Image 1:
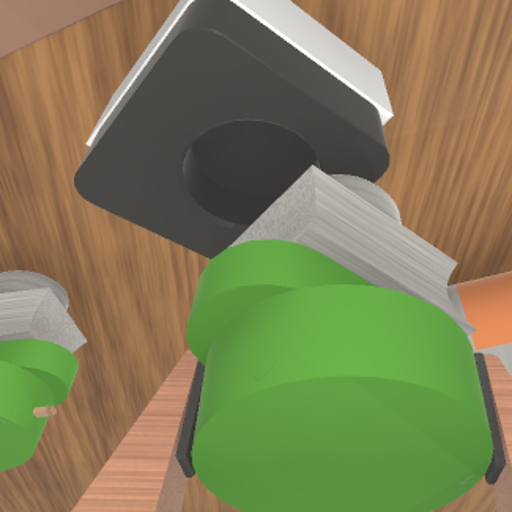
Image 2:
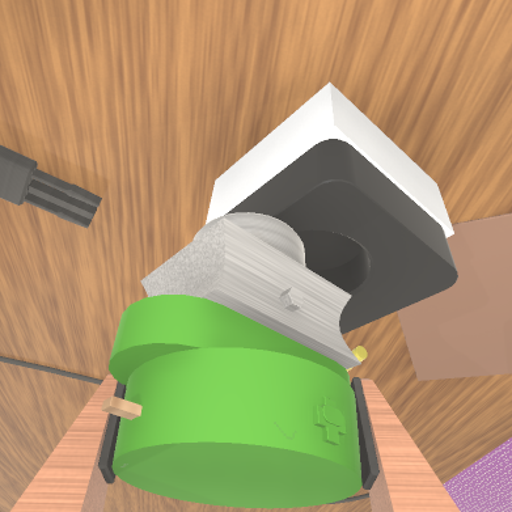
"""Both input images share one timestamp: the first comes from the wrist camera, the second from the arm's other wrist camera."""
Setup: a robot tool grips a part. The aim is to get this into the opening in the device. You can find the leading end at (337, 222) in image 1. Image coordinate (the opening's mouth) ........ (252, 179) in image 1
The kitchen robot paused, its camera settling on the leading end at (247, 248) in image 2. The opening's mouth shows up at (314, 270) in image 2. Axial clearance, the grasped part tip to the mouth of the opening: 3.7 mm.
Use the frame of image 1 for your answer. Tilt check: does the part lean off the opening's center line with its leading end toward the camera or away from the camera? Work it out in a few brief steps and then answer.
Leading end at (337, 222)
50 mm back along its center line: (342, 434)
If it were straight, that would be at (357, 441)
The difference has a component of 7.2 px toward the camera
At about 2.97 px/mm, that's 7.2 / 2.97 = 2.4 mm
Its tail end leans asin(2.4 / 50) = 3° that way, so its leading end points away from the camera
Final answer: away
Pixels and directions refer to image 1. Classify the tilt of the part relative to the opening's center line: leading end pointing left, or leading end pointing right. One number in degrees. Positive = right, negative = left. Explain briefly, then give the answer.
Leading end at (337, 222)
50 mm back along its center line: (342, 434)
If it were straight, that would be at (357, 441)
The difference has a component of 15.6 px left
At about 6.21 px/mm, that's 15.6 / 6.21 = 2.5 mm
Its tail end leans asin(2.5 / 50) = 3° that way, so its leading end points right
Final answer: +3
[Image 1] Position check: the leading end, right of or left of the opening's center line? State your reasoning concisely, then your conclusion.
Leading end at (337, 222), opening at (252, 179)
Gap along the axis ≈ 3.7 mm
Pushed straight in, it lands at (336, 211)
Its miss has a component of 83.4 px right
Scale that way ≈ 4.21 px/mm
Offset = 83.4 / 4.21 = 19.8 mm
Final answer: right
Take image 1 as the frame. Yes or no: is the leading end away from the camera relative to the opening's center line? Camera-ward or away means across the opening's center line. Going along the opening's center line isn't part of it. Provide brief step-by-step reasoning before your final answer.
Image 1: leading end at (337, 222), opening at (252, 179)
Image 2: leading end at (247, 248), opening at (314, 270)
Let g be the gap along the axis, d the offset away from image 1's camera, and s the offset to the right in image 1
s ≈ 19.8 mm
In image 1 it looks 8.4 mm out along the axis: 0.65 g + 0.76 d - 0.1 s = 8.4
In image 2 it looks -5.8 mm out along the axis: 0.78 g - 0.62 d - 0.11 s = -5.8
Solving: g = 3.7 mm, d = 10.5 mm
Final answer: yes
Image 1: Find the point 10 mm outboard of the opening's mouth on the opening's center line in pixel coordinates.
(249, 209)
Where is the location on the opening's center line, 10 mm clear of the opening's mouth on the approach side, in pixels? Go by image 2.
(315, 299)
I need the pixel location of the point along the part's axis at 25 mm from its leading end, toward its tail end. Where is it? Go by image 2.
(243, 333)
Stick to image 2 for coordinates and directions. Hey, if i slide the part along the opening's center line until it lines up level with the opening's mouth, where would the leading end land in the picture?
(249, 238)
